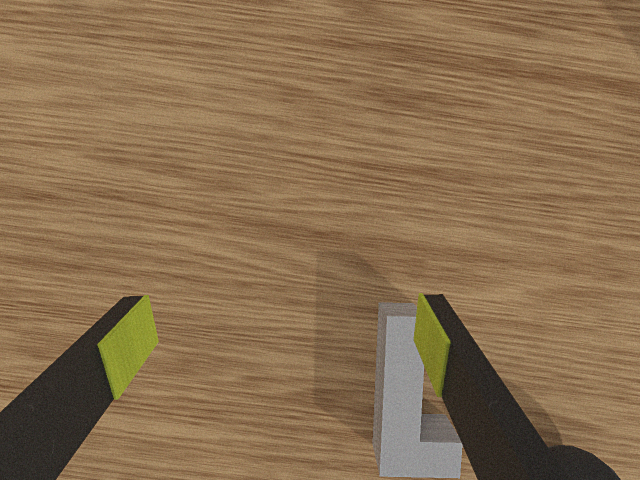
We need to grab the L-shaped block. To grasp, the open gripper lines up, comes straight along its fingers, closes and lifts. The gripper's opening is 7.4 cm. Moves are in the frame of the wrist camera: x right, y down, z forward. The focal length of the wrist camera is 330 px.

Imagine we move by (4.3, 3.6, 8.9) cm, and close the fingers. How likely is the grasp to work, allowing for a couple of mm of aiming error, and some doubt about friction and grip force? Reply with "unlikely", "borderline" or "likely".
likely

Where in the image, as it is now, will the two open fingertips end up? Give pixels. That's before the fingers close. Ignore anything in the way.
(312, 344) and (446, 344)

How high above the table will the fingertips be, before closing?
0.6 cm

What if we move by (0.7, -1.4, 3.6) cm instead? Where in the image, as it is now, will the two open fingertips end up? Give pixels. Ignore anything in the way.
(218, 260) and (406, 259)
